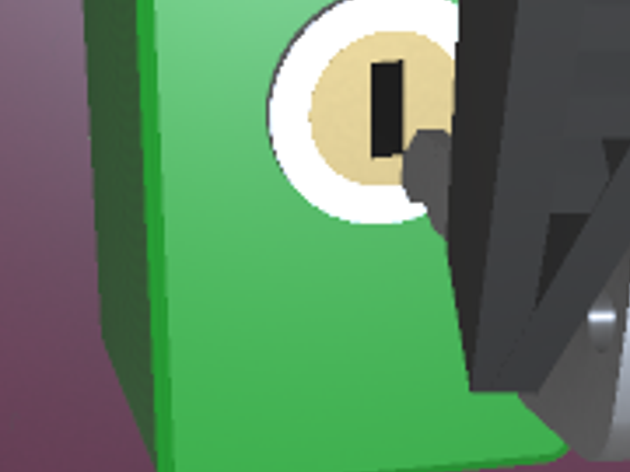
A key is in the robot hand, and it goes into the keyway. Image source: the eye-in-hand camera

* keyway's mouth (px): [387, 109]
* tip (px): [414, 168]
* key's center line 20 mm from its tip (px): [495, 226]
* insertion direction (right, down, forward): [-0.03, -0.40, 0.92]
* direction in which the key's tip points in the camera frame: [-0.08, -0.39, 0.92]
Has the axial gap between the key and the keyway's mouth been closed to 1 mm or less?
no
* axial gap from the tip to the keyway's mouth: 7.9 mm
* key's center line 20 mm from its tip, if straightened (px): [482, 229]
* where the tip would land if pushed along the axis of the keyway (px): [391, 147]
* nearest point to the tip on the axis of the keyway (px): [410, 128]
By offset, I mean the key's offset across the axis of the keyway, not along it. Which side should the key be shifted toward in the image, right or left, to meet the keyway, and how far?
Left, 0.7 mm
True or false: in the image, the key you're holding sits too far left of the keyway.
False
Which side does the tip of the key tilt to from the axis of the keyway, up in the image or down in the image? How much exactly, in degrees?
0 degrees
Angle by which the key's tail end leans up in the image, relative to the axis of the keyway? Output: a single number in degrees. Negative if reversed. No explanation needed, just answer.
0
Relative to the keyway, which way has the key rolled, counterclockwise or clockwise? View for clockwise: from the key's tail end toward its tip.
clockwise
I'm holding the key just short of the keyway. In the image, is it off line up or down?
down
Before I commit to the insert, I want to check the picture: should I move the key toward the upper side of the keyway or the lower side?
Move it toward the upper side in the picture.
